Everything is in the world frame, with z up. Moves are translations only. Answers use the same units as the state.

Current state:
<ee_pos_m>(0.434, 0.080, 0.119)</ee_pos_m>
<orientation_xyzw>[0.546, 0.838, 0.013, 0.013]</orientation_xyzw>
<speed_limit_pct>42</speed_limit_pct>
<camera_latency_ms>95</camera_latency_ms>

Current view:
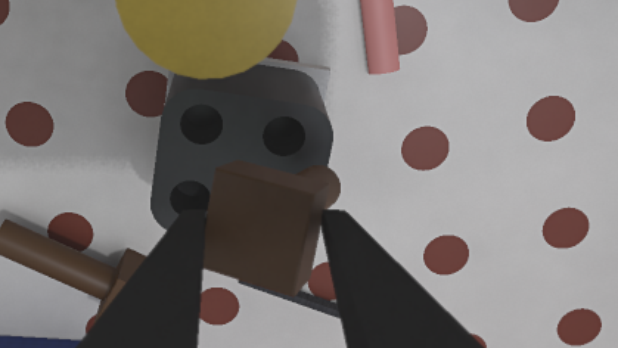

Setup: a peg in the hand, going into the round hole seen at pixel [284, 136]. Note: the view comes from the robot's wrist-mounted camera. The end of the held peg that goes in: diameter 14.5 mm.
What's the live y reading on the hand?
0.080 m

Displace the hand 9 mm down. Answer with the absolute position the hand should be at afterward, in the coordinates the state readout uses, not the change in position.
(0.434, 0.080, 0.110)
